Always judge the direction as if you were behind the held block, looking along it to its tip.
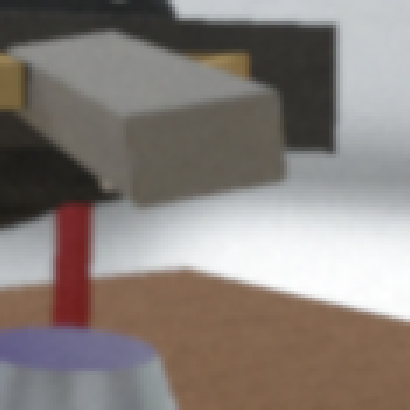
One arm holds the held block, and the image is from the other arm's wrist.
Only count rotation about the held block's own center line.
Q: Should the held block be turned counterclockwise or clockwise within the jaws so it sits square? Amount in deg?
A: Counterclockwise, 11 deg
